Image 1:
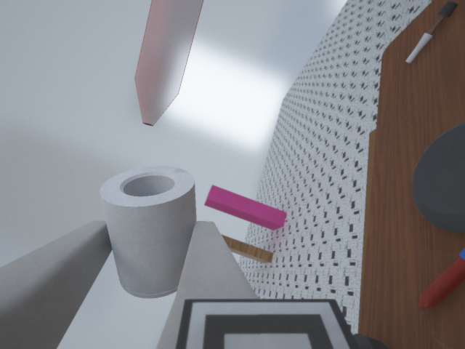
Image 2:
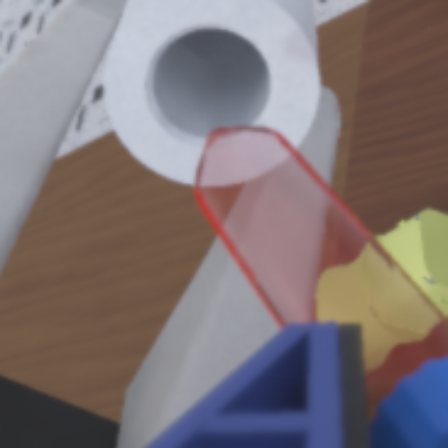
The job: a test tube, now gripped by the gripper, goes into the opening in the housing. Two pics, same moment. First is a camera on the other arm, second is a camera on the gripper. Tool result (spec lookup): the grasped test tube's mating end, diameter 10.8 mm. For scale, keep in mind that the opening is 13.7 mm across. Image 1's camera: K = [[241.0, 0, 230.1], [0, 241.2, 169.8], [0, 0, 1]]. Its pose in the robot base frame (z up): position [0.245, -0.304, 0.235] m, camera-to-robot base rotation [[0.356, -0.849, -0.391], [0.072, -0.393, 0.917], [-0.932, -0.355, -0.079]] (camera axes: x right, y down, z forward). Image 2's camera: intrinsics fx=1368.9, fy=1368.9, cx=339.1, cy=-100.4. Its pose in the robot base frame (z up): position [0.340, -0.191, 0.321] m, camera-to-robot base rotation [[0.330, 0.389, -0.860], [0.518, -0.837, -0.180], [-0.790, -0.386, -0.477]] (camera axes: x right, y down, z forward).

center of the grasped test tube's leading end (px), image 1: (148, 124)
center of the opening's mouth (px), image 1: (149, 182)
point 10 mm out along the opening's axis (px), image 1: (145, 148)
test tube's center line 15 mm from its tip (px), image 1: (162, 64)
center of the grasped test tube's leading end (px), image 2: (218, 139)
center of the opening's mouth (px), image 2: (211, 86)
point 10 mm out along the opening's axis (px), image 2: (206, 120)
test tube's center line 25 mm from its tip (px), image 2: (301, 248)
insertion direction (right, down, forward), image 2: [-0.04, -0.23, 0.97]
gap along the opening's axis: 16.2 mm
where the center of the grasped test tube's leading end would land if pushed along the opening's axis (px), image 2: (225, 83)
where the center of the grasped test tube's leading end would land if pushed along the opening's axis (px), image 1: (154, 181)
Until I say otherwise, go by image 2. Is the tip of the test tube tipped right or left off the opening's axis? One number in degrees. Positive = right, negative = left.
-20
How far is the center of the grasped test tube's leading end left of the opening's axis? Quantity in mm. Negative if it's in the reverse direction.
-1.5
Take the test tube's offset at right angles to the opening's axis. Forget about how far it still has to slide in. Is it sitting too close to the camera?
Yes
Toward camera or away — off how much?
0.6 mm toward the camera.
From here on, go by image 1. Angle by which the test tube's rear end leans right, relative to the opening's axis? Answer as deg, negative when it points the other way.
20
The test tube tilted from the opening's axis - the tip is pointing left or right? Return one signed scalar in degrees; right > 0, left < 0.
-20
